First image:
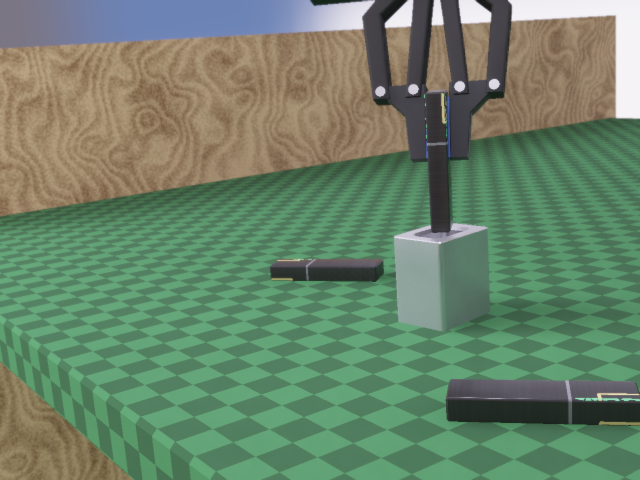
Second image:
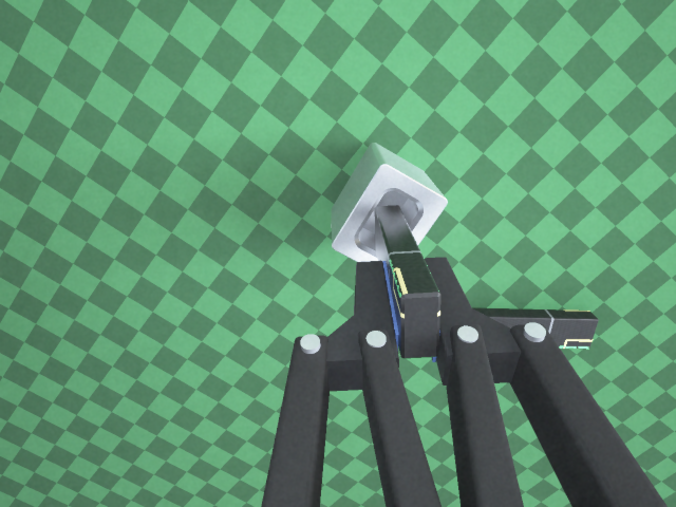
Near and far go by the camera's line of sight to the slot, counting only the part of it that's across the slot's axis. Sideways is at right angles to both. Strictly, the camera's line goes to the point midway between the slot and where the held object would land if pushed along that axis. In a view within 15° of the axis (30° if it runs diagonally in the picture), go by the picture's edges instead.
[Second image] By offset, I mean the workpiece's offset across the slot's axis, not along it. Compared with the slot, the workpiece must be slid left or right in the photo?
Right
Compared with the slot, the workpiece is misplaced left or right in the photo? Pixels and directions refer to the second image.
Left
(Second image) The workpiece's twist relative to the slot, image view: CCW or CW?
CCW
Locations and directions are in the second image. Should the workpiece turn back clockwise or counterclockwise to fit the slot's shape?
clockwise
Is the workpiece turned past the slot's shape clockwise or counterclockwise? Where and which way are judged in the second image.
counterclockwise
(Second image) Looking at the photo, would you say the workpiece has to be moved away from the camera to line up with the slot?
No
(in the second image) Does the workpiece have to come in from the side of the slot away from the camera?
Yes
